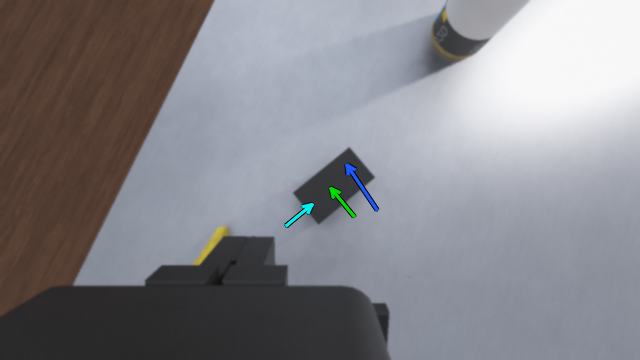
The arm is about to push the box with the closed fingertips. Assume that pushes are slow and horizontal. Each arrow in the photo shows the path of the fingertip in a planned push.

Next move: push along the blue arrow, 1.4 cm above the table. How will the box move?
It slides, and turns counterclockwise by about 50° (seen from above).
